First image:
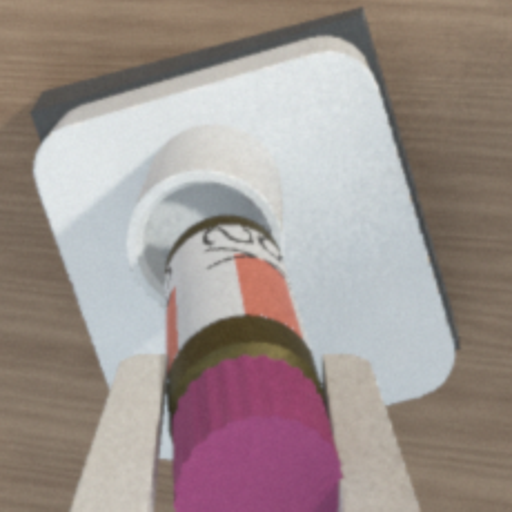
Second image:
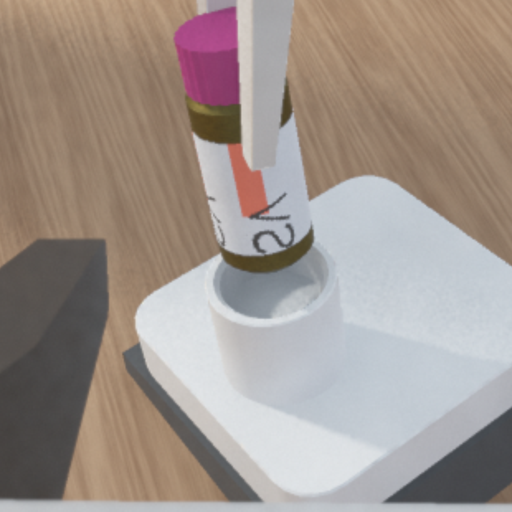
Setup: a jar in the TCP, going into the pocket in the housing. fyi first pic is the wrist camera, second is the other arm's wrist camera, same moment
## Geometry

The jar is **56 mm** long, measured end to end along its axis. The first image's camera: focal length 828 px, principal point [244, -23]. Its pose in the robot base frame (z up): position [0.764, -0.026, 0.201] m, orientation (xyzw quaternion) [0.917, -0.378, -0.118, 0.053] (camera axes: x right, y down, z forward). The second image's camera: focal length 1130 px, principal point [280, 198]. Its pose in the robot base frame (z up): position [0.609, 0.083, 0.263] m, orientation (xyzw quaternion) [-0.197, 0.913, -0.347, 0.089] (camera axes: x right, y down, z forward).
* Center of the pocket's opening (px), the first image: [204, 247]
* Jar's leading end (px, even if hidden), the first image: [223, 265]
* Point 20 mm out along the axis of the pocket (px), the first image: [194, 302]
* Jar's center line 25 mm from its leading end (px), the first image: [236, 343]
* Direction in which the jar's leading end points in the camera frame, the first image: [-0.10, -0.15, 0.98]
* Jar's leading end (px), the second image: [268, 249]
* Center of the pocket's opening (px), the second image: [270, 276]
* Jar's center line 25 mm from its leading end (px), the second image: [249, 157]
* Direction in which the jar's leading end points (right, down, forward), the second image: [0.15, 0.82, 0.55]
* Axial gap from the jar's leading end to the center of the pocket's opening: 4.4 mm
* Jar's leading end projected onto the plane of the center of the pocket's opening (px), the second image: [270, 263]
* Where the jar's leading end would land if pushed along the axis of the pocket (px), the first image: [224, 254]
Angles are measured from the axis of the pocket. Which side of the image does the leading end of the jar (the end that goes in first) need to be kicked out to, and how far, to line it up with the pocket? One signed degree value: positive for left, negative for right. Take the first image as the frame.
-8°
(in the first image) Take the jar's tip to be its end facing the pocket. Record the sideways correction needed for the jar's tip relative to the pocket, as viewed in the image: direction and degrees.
Right, 8°
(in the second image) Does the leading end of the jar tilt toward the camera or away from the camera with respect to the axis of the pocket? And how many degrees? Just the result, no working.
8° toward
